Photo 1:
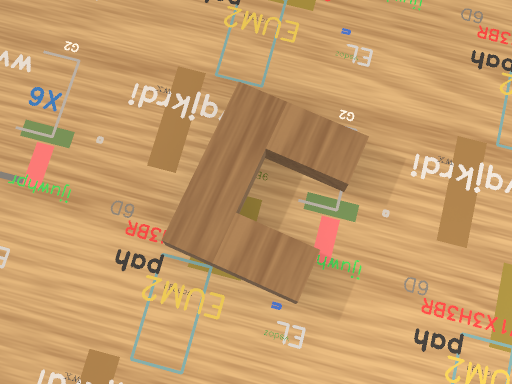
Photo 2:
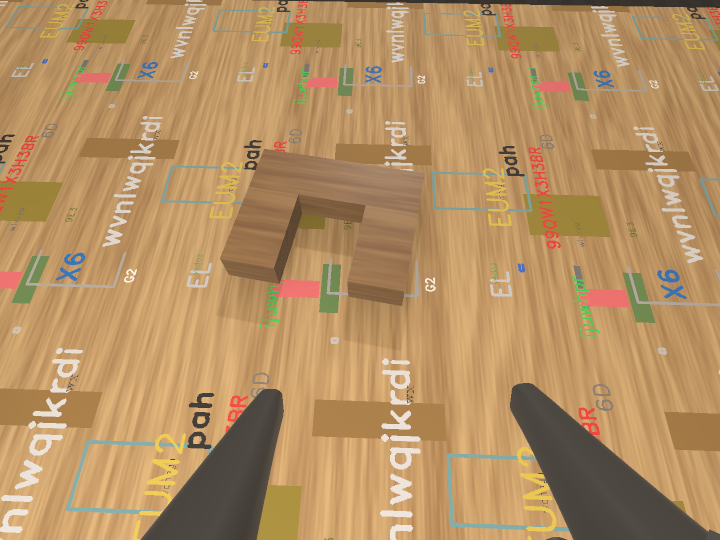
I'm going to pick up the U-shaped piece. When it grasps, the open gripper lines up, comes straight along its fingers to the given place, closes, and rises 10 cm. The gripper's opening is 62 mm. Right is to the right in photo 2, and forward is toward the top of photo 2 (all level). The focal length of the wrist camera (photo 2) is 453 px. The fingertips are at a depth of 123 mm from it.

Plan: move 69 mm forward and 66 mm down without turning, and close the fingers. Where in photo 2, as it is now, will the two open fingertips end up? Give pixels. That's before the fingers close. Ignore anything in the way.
(315, 284) and (446, 281)

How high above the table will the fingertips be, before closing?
10 mm

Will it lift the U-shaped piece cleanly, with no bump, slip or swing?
Yes

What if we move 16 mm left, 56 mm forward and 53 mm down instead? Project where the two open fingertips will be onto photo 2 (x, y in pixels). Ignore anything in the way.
(274, 298) and (417, 295)

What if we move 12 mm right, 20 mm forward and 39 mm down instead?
(335, 371) and (502, 367)
